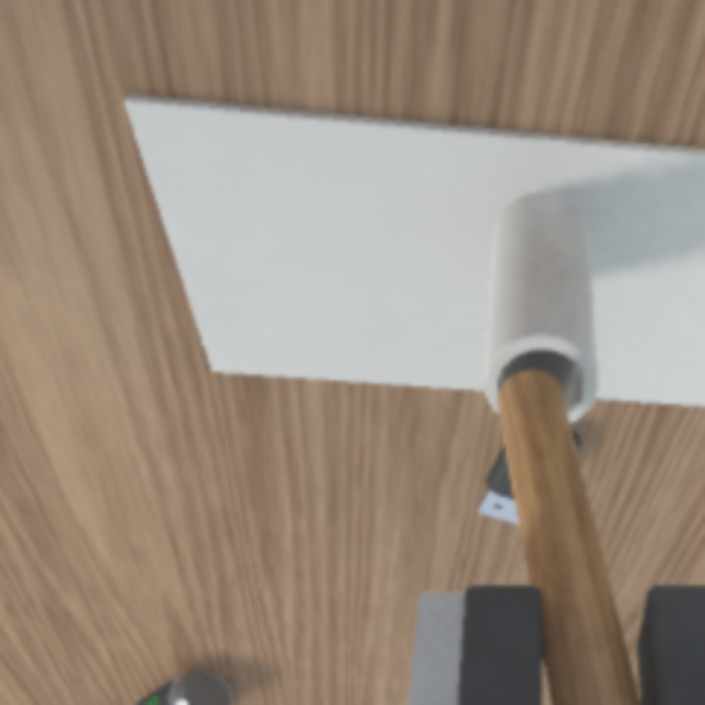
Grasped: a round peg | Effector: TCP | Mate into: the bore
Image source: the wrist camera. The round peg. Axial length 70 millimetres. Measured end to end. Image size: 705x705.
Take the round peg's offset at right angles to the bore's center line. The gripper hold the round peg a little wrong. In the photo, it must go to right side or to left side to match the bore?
Right side
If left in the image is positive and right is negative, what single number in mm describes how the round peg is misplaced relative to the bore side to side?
+2.0 mm
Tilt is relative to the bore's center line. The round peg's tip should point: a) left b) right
b
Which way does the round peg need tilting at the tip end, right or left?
Right
